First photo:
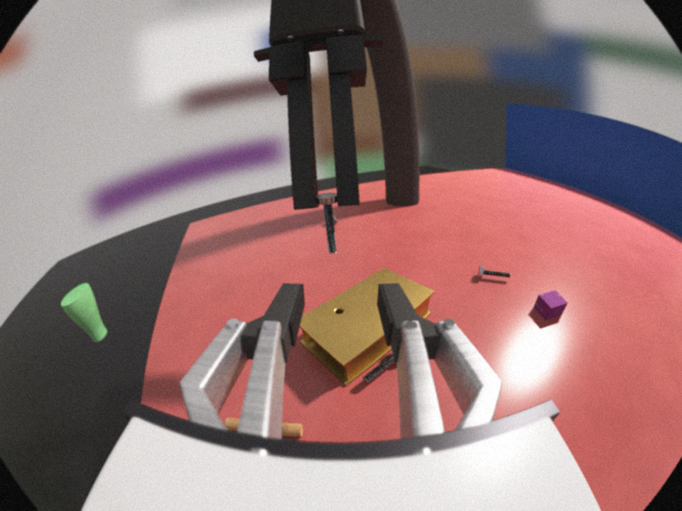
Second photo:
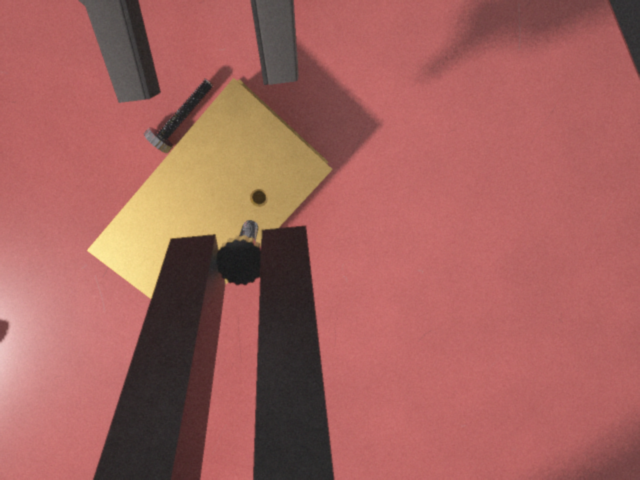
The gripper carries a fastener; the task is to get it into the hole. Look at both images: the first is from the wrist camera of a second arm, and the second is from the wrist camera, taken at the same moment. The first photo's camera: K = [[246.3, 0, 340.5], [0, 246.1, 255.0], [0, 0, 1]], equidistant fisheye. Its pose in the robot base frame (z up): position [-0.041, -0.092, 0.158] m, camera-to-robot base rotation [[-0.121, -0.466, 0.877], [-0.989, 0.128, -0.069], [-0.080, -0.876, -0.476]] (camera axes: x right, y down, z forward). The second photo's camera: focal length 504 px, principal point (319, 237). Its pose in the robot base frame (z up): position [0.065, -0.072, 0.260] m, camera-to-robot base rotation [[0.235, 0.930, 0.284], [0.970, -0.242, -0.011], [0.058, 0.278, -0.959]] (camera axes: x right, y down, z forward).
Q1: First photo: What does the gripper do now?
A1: It's lined up and straight, so push it straight in.

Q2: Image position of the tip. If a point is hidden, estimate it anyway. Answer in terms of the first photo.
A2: (332, 251)

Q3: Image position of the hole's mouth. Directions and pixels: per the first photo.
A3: (339, 310)

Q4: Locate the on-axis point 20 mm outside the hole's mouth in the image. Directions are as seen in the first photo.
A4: (336, 290)

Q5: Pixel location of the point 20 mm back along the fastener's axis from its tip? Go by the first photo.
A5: (329, 224)

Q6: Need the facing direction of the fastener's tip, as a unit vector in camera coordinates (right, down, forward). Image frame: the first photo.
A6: [0.08, 0.88, 0.48]

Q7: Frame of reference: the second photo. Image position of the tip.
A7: (250, 227)

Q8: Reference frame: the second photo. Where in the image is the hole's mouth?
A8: (259, 197)

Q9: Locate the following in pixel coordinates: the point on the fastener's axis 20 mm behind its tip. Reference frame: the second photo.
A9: (246, 242)

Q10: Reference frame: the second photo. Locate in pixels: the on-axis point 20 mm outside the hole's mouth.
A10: (256, 207)

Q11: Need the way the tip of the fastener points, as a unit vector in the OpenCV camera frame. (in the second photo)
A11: [-0.06, -0.28, 0.96]

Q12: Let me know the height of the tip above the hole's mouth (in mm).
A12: 53.3

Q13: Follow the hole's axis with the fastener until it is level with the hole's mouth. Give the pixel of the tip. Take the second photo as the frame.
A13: (258, 197)

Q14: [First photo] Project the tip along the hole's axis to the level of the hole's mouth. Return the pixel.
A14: (339, 310)

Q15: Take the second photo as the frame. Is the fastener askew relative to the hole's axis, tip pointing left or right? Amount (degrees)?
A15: 0 degrees

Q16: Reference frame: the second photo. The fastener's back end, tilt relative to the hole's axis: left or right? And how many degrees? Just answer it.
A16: 0 degrees
